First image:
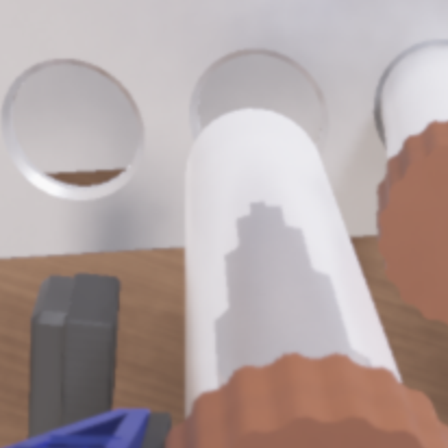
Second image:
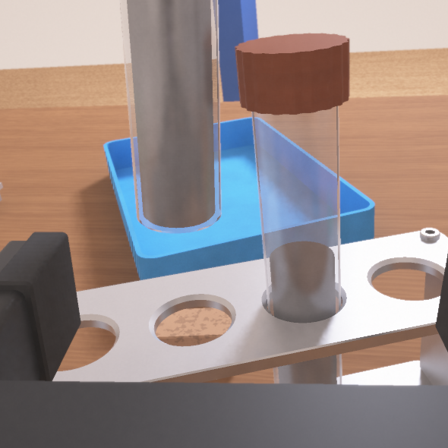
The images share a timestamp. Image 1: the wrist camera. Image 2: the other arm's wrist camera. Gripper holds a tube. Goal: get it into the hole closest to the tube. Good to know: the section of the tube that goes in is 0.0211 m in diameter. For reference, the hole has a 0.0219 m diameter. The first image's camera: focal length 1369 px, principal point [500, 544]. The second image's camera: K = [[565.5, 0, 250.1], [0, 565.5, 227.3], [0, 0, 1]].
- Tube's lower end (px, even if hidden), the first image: [255, 177]
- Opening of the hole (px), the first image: [259, 120]
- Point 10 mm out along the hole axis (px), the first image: [256, 135]
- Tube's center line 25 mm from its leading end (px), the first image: [262, 219]
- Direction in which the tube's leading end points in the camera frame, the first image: [-0.20, -0.47, 0.86]
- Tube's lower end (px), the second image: [179, 218]
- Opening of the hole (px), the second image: [192, 318]
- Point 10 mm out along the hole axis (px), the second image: [187, 288]
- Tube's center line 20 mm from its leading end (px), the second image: [175, 140]
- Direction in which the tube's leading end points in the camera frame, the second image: [-0.01, 0.92, 0.40]
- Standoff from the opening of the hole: 31.5 mm
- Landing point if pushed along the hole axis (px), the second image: [195, 320]
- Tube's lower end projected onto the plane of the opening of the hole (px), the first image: [264, 126]
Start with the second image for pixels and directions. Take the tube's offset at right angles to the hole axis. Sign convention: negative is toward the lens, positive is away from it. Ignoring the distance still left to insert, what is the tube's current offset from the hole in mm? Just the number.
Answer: -1.0
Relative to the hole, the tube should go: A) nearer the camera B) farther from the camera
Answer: B
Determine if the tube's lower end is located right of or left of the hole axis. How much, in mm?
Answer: 0.7 mm right
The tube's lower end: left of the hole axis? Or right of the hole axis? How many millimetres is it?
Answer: 0.7 mm right
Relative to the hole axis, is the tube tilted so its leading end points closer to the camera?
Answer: Yes
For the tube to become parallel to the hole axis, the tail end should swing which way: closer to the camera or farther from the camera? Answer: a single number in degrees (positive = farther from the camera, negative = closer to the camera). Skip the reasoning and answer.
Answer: -2.2
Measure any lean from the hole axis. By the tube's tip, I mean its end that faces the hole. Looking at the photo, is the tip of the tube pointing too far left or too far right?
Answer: It's pointing too far left.
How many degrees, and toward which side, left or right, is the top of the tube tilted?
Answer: 5.5 degrees, right
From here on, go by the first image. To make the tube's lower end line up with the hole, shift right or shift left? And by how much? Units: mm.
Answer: 0.7 mm left
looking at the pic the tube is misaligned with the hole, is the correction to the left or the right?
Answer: to the left
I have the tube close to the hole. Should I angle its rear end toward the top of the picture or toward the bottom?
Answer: Bottom
